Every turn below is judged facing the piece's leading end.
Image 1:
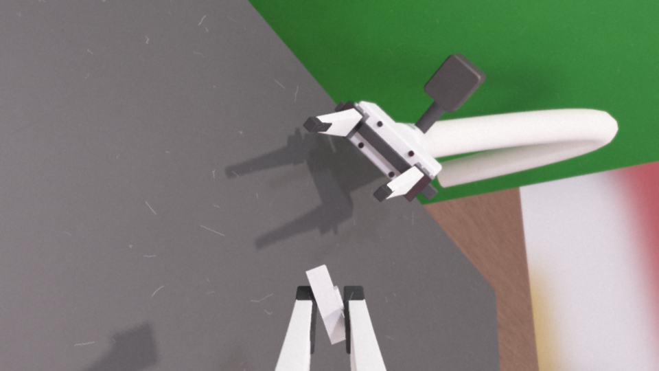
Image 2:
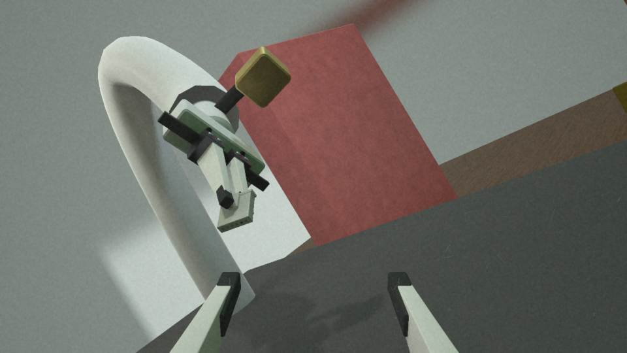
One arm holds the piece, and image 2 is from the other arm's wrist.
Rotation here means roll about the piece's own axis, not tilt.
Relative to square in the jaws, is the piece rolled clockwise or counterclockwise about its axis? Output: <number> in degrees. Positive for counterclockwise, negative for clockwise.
-20
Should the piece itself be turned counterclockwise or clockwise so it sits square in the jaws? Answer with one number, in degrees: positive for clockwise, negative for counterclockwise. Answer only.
-20
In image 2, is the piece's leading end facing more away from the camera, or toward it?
Toward
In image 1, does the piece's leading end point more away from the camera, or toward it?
Away
